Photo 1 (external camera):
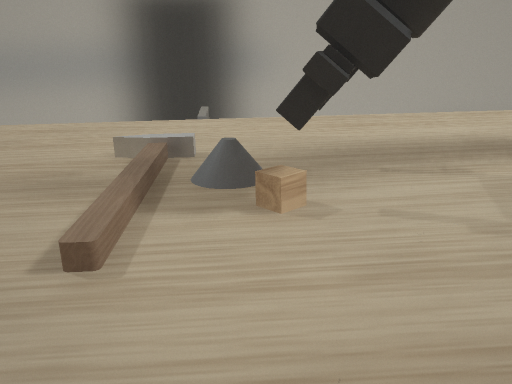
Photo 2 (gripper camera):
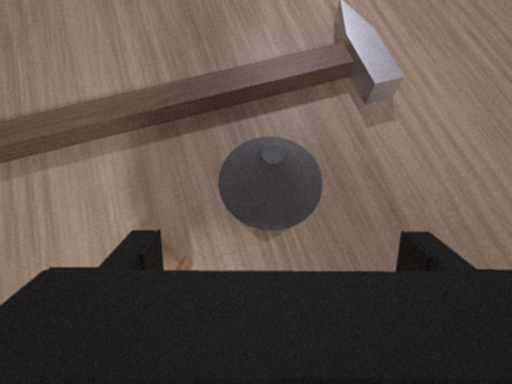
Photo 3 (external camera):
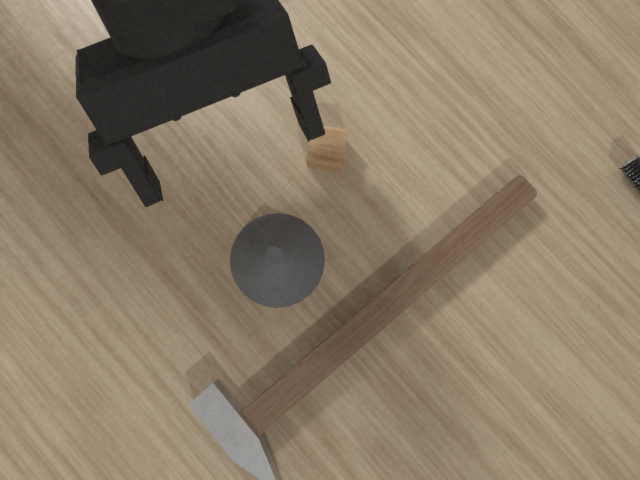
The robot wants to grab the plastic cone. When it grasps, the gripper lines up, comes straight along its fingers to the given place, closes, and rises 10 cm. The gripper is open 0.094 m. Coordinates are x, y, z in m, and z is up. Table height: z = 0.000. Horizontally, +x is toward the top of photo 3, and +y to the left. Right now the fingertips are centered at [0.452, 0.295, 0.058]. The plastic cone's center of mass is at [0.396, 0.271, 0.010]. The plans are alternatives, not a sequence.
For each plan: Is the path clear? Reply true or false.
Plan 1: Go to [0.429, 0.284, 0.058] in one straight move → true
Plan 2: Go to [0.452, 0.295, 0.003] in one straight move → false
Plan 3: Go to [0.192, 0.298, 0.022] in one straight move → true
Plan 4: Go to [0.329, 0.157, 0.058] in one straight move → true
